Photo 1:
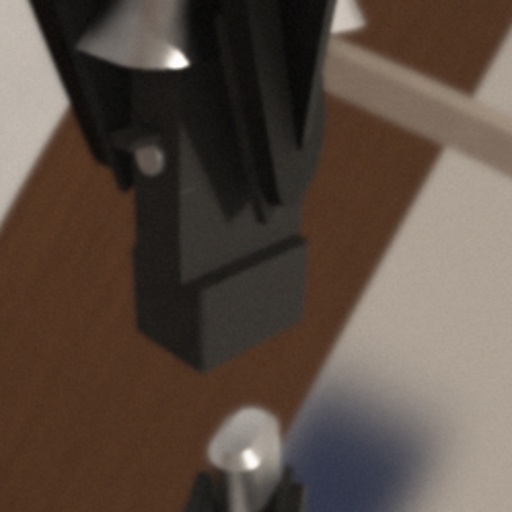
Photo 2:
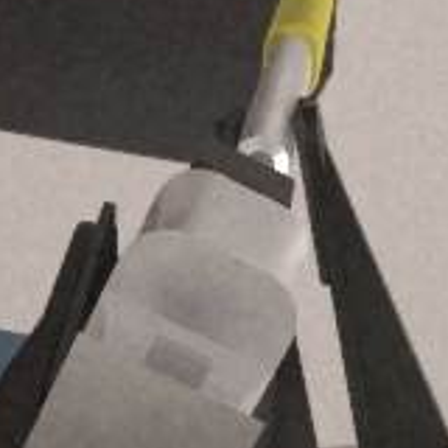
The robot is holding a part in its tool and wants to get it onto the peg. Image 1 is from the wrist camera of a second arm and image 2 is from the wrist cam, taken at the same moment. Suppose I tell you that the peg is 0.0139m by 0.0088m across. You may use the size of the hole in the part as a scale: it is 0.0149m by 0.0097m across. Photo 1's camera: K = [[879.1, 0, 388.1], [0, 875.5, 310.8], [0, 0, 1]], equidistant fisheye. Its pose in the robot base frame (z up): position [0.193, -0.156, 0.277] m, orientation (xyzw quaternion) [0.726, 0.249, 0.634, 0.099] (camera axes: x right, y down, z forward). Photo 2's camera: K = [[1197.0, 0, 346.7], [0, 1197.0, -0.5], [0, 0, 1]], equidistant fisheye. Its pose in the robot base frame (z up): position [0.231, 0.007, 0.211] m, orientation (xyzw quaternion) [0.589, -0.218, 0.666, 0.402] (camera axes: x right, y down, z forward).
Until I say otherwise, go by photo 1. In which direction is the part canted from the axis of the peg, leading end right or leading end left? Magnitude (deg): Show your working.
Leading end at (220, 325)
30 mm back along its center line: (223, 125)
If it were straight, that would be at (208, 135)
The difference has a component of 15.1 px right
At about 8.06 px/mm, that's 15.1 / 8.06 = 1.9 mm
Its back end leans asin(1.9 / 30) = 4° that way, so its leading end points left
Answer: Left, 4°

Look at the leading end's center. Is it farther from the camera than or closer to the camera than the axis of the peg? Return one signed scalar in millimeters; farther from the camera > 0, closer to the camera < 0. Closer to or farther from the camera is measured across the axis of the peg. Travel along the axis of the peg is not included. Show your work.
Photo 1: leading end at (220, 325), peg at (243, 430)
Photo 2: leading end at (222, 215), peg at (258, 180)
Let g be the gap along the axis, d the offset away from photo 1's camera, and s the offset to the right in photo 1
s ≈ -2.2 mm
In photo 1 it looks 15.1 mm out along the axis: 0.69 g + 0.72 d + 0.01 s = 15.1
In photo 2 it looks 6.4 mm out along the axis: 0.4 g - 0.72 d - 0.57 s = 6.4
Solving: g = 18.6 mm, d = 3.2 mm
Answer: 3.2

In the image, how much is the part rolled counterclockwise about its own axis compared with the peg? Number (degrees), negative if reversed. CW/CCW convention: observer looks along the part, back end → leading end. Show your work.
Across its leading end, its midline runs from (166, 352) to (269, 300)
Matched to the peg, that would run from (187, 362) to (249, 292)
So it's rolled about 21° clockwise
Answer: -21

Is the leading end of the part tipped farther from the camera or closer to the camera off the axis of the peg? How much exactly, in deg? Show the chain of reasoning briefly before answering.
If it were straight, the part would be seen about 51° from end-on
It's seen about 56° from end-on
Its back end leans 56 - 51 = 5° farther from the camera, so its leading end points closer to the camera
Answer: Closer, 5°

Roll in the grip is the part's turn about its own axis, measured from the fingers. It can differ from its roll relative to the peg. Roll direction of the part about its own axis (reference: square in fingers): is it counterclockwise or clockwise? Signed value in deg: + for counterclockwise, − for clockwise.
-21
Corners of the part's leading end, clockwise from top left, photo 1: (132, 329), (236, 281), (306, 320), (202, 376)
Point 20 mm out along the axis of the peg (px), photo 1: (236, 330)
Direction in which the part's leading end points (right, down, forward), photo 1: [-0.10, 0.84, 0.53]
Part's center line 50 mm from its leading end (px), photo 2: (169, 354)
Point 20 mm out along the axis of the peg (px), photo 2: (244, 232)
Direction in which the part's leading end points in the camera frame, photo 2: [0.02, -0.13, 0.99]
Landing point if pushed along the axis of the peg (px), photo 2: (238, 168)
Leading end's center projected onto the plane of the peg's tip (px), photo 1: (227, 417)
